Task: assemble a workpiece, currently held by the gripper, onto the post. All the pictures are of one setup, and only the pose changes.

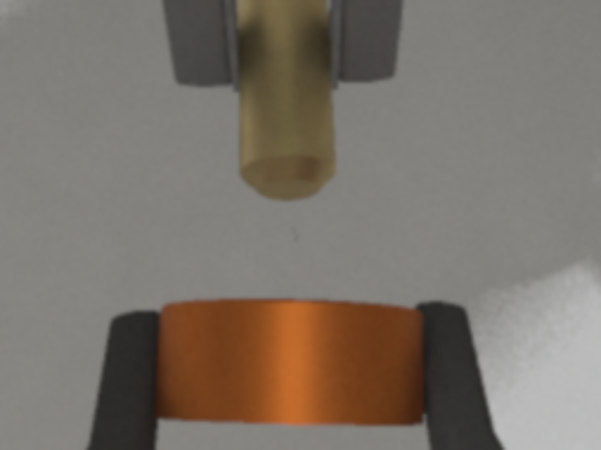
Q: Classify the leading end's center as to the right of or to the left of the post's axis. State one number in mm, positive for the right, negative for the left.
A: -0.1

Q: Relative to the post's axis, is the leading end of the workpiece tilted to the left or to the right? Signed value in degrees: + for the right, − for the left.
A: 3

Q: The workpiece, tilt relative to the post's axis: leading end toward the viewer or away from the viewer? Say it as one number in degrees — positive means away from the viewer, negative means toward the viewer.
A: -10

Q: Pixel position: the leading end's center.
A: (291, 309)

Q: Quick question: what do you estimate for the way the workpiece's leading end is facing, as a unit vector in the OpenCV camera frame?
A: [0.02, -0.95, 0.31]

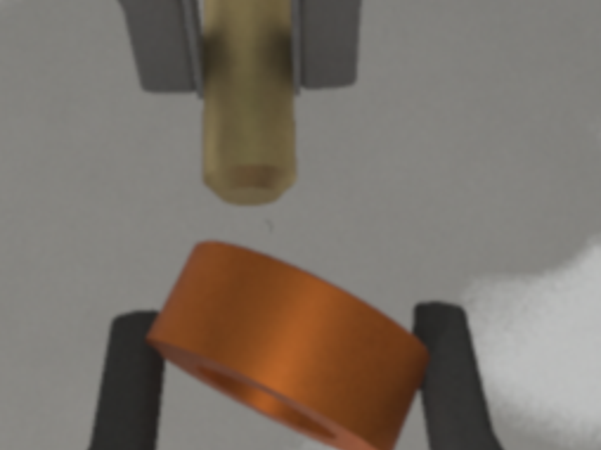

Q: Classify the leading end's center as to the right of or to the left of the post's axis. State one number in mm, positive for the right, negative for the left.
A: 6.3

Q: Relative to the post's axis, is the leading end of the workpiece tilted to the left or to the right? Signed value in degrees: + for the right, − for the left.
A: 27

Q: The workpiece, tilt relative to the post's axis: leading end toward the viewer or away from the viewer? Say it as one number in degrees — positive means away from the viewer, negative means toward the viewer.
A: -1

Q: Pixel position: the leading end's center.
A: (310, 302)

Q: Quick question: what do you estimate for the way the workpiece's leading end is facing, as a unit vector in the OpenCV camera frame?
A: [0.43, -0.82, 0.39]

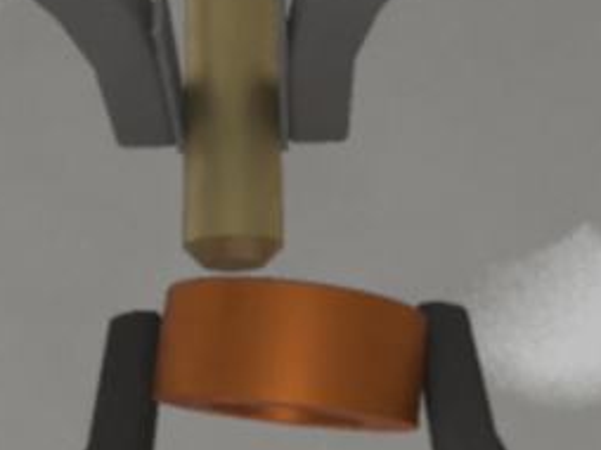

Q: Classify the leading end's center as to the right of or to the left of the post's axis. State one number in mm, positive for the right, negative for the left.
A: 6.4

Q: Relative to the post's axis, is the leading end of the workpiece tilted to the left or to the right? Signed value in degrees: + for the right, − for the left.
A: 8

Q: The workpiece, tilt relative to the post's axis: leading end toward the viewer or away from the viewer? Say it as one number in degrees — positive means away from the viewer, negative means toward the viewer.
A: -1

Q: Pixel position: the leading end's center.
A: (295, 304)

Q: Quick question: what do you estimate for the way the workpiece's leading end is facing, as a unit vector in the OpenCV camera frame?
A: [0.11, -0.91, 0.39]

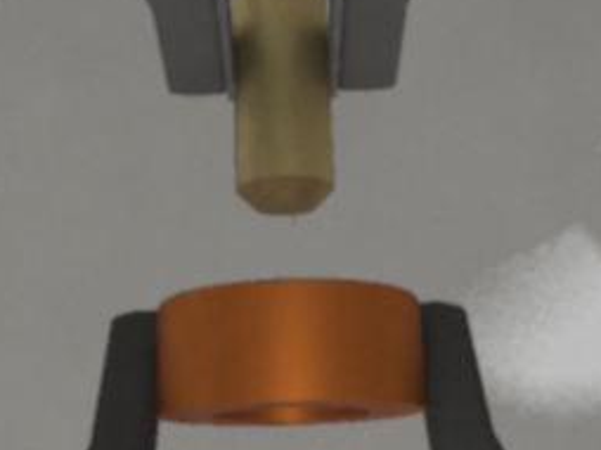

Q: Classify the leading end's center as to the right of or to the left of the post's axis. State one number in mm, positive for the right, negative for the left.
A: 0.0

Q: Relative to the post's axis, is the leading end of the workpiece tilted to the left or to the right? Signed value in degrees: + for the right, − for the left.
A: 0

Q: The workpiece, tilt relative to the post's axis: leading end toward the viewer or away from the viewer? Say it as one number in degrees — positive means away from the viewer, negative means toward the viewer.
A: 0

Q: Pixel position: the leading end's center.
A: (288, 303)

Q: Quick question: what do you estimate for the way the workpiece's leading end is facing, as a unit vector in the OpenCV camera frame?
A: [-0.03, -0.91, 0.40]

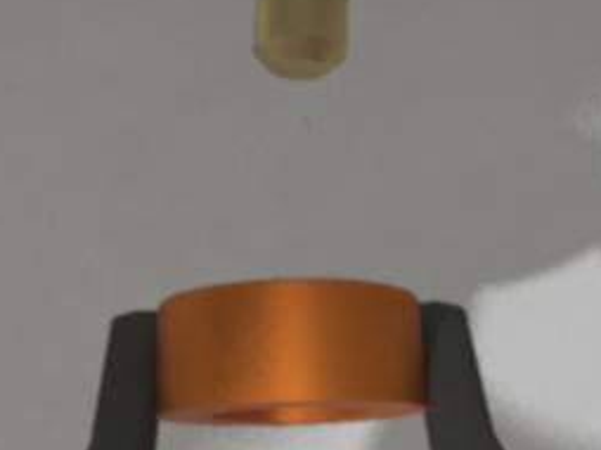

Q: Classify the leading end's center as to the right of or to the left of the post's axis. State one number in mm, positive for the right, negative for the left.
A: 0.0

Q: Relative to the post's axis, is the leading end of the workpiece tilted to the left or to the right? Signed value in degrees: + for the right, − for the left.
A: -4

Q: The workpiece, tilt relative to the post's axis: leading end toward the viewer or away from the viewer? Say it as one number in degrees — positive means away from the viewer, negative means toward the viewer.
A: 0

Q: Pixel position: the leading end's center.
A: (288, 303)

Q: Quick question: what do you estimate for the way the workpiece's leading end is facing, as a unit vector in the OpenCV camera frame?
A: [-0.03, -0.91, 0.40]

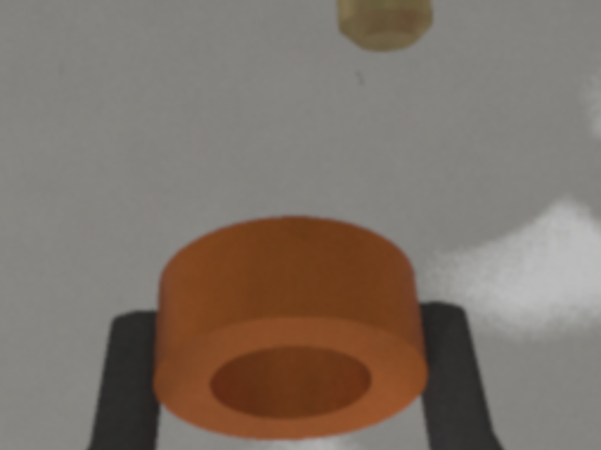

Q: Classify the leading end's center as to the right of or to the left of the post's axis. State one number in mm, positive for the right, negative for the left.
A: -12.3

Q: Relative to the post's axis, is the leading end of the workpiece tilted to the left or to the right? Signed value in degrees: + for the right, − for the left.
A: -1

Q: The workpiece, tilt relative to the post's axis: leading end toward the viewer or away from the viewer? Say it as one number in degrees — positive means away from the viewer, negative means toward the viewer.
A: 23

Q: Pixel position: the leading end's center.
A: (287, 286)

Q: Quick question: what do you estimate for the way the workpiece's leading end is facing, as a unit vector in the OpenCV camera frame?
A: [-0.04, -0.73, 0.68]

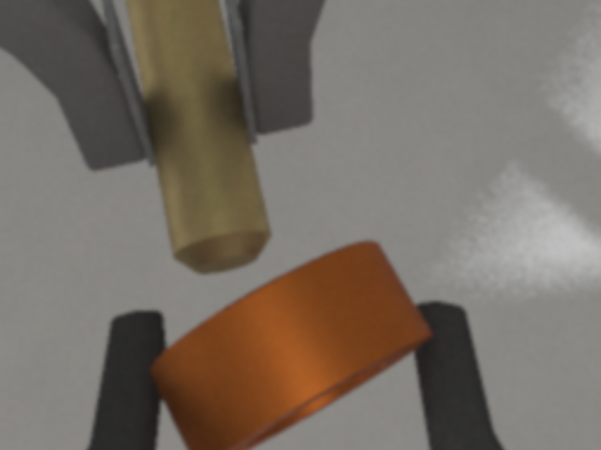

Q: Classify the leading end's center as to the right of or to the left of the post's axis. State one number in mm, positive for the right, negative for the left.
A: 3.1

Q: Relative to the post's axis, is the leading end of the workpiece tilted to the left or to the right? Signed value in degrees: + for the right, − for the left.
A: -16

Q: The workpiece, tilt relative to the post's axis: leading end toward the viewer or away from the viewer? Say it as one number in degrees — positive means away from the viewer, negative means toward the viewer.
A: -1

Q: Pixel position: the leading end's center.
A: (266, 307)

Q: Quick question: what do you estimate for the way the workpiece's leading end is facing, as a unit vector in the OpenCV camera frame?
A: [-0.48, -0.81, 0.34]
